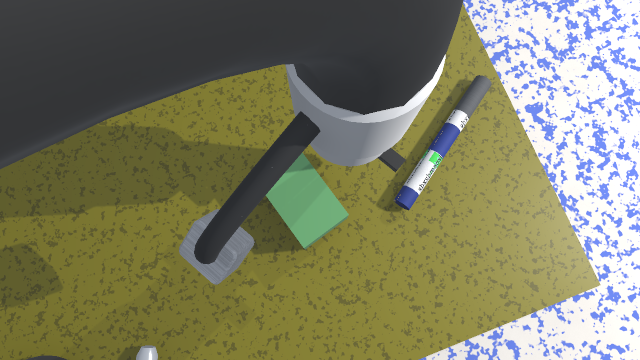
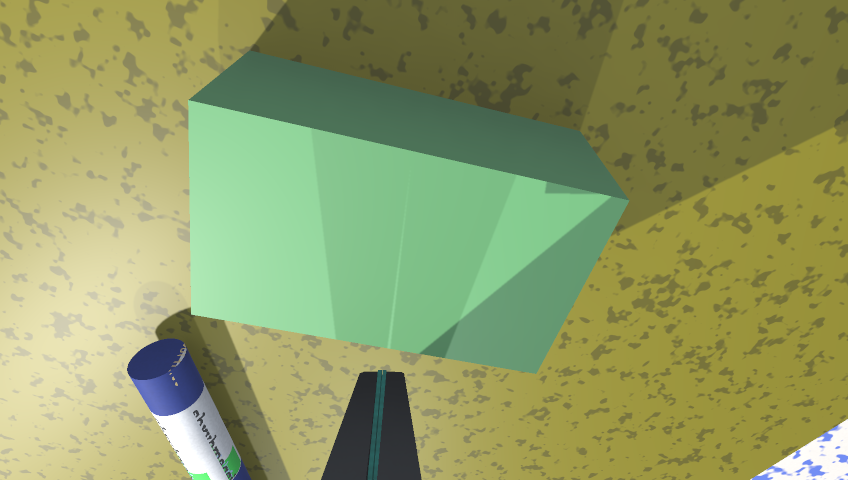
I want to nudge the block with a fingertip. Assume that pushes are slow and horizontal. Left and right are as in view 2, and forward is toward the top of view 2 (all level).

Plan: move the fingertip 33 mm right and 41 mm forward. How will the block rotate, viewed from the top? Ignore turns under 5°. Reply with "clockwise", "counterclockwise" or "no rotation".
counterclockwise

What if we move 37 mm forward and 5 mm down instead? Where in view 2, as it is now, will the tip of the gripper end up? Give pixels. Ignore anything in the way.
(377, 258)

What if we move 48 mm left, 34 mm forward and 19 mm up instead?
(130, 339)

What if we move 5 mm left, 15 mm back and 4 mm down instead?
(368, 405)

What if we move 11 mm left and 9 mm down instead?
(345, 355)

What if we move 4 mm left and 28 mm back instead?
(374, 443)
